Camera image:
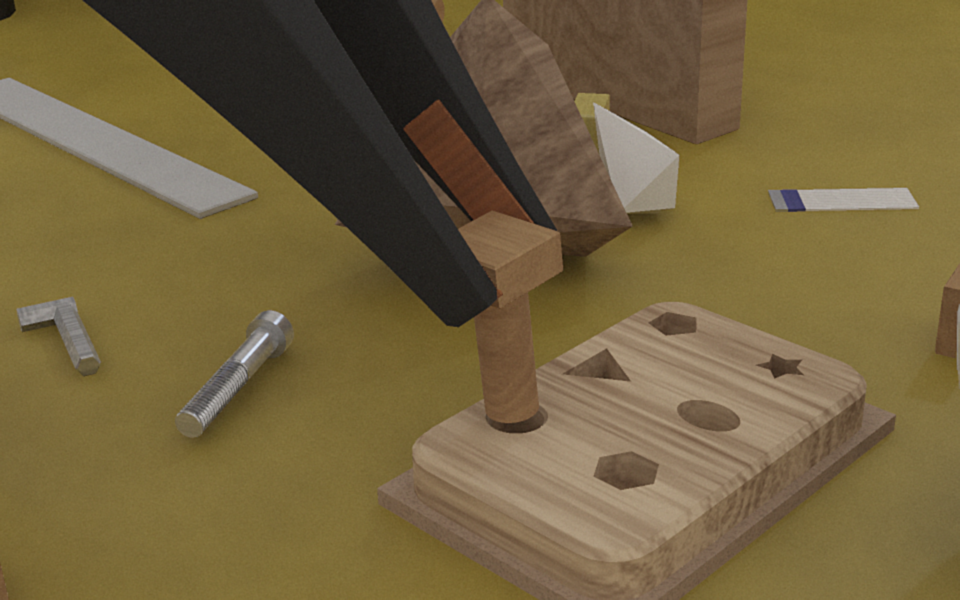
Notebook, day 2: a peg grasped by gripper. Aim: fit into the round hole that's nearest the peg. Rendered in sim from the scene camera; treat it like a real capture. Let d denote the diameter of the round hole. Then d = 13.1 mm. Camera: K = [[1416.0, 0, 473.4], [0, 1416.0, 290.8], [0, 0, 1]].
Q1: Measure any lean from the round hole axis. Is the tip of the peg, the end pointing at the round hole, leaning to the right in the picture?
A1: Yes
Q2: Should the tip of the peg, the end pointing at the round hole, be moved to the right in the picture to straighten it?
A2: No
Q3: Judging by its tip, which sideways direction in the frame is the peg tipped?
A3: Right
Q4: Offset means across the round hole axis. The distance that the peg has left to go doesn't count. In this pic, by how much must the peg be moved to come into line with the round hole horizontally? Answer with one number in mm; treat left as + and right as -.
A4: -1.1 mm
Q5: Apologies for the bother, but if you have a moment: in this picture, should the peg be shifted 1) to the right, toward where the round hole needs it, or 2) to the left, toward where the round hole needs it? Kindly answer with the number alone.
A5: 1
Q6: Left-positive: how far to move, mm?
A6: -1.1 mm
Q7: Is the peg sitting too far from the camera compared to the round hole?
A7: No
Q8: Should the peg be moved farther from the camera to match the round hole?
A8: Yes
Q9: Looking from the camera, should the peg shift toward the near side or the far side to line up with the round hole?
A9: Far side
